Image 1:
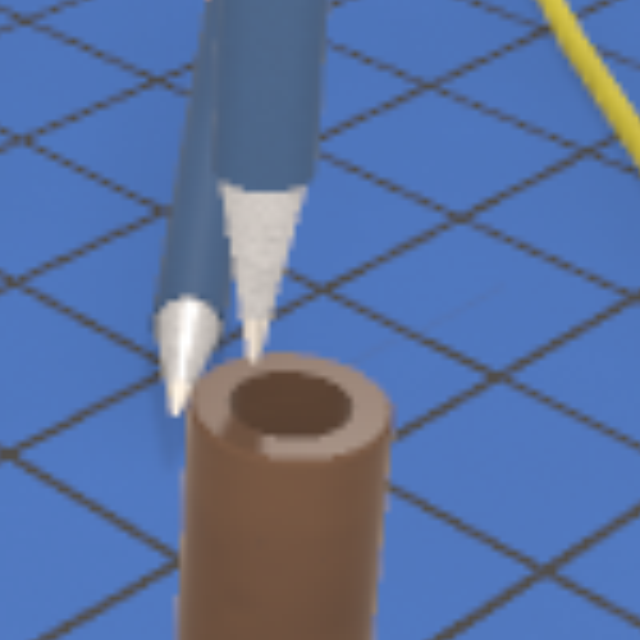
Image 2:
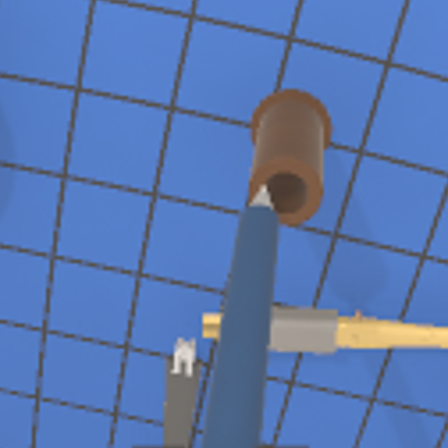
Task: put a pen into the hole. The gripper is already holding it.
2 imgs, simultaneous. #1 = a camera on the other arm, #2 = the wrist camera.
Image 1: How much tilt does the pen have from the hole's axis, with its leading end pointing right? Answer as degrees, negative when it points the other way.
0
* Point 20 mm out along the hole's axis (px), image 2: (281, 238)
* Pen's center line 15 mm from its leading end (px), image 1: (263, 176)
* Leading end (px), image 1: (253, 359)
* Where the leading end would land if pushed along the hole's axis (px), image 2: (264, 184)
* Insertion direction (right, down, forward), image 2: [-0.02, -0.59, 0.81]
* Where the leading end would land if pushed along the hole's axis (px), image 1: (252, 375)
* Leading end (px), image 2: (264, 187)
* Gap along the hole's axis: 1 mm

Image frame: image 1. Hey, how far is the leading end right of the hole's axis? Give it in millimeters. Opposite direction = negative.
-3

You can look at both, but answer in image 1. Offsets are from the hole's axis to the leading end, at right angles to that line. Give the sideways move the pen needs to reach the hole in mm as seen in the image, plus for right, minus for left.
+3 mm
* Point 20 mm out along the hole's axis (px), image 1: (308, 155)
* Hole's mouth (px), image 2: (285, 193)
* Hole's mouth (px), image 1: (290, 404)

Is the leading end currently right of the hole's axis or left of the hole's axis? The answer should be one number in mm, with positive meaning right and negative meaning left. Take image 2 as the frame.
-4

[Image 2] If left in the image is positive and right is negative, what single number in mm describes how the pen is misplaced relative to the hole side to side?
+4 mm

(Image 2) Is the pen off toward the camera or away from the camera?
toward the camera

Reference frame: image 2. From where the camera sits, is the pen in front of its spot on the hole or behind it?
in front
